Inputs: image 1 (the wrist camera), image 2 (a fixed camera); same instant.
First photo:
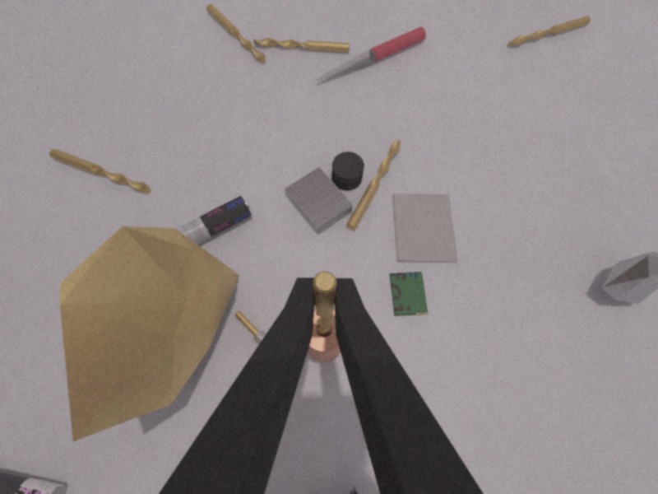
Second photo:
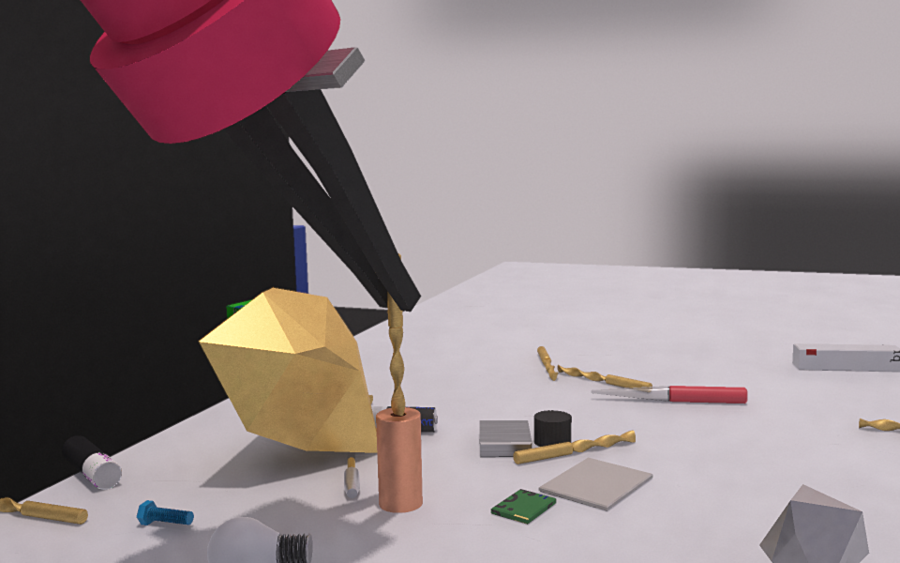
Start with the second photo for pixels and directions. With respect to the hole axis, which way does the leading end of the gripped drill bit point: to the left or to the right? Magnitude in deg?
0°
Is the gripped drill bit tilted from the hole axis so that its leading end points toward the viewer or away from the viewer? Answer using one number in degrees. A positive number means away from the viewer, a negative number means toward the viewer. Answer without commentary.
0
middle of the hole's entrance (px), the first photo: [324, 329]
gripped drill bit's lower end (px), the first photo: [324, 329]
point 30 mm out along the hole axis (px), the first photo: [324, 315]
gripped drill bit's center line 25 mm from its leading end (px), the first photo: [324, 317]
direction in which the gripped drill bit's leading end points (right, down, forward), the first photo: [-0.01, 0.38, 0.92]
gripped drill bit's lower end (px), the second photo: [398, 413]
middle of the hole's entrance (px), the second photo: [398, 414]
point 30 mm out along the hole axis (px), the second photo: [396, 350]
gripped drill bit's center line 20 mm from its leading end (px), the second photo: [397, 371]
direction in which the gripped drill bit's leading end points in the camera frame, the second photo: [0.02, 0.99, 0.17]
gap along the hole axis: 0 mm
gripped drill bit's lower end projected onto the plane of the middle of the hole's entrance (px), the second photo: [398, 414]
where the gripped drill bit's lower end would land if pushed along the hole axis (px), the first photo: [324, 329]
